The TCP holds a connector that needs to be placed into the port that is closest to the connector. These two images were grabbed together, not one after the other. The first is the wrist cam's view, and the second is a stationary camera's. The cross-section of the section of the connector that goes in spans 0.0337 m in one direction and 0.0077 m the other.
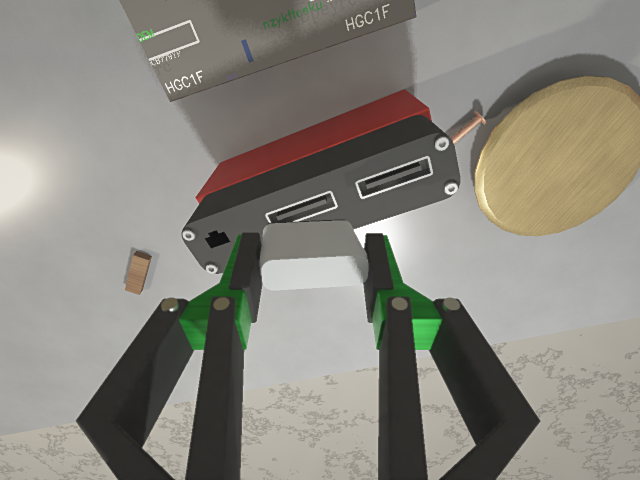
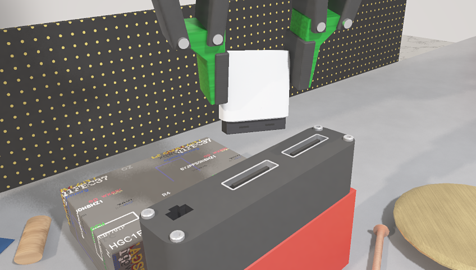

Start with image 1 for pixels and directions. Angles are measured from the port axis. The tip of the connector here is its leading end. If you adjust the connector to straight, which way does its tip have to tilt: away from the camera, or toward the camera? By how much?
Toward the camera, 9 degrees
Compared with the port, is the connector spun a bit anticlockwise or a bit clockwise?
clockwise
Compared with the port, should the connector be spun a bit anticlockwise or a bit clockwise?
anticlockwise
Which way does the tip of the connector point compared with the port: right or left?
Left
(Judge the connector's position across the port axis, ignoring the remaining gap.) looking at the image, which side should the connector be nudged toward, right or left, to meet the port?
left
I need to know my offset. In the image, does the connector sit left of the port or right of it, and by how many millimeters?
Right of it, 3 mm
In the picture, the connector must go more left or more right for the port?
More left
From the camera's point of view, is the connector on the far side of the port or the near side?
The near side
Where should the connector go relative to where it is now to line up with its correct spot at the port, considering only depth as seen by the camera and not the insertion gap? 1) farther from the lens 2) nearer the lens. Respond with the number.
1
